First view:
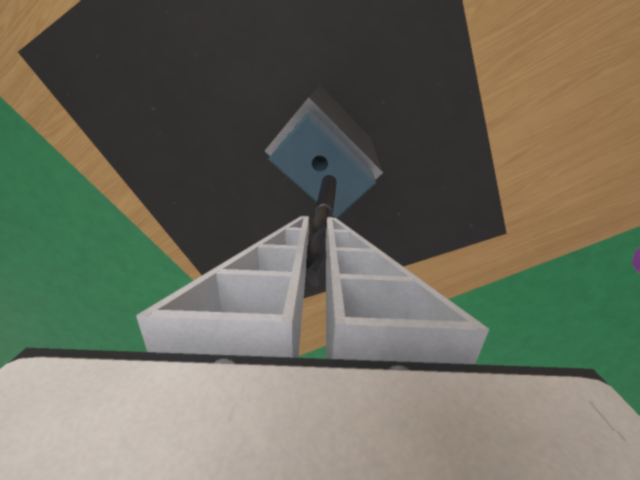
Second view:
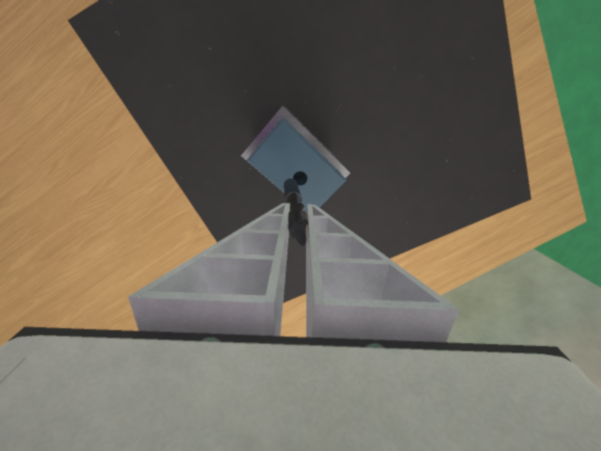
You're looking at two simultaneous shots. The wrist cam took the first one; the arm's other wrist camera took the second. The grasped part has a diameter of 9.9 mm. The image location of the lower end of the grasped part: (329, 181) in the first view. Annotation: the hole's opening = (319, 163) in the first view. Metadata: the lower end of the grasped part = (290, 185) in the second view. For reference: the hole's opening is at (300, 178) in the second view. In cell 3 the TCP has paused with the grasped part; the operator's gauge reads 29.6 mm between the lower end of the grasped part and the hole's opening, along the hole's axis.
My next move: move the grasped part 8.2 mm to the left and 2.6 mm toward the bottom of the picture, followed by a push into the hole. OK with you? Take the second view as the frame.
Not yet. That move goes the wrong way. Tilt the grasped part's rear end 3 deg toward the bottom of the picture, pivoting on its leading end. Shift the grasped part 8.2 mm to the right and 2.6 mm toward the bottom of the picture. Then guide it straight in.
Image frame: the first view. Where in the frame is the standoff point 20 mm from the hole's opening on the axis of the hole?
(317, 172)
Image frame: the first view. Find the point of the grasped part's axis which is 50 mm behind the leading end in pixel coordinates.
(322, 220)
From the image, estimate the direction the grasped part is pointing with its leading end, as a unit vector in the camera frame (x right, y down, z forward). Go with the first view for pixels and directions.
[0.09, -0.56, 0.82]
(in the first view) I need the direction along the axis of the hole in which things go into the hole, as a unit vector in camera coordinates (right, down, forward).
[0.06, -0.52, 0.85]
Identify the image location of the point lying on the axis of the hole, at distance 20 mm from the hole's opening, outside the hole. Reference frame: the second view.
(301, 184)
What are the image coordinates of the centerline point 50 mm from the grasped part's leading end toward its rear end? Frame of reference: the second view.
(294, 204)
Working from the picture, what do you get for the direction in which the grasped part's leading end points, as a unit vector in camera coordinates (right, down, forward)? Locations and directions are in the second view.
[-0.07, -0.34, 0.94]
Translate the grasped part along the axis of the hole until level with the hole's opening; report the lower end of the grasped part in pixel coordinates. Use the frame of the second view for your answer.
(290, 175)
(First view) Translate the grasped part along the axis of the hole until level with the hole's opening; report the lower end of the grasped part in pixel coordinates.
(330, 167)
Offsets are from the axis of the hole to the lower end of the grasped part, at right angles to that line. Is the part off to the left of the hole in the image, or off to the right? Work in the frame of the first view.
It's off to the right.
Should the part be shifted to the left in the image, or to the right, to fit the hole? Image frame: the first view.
It should be shifted to the left.
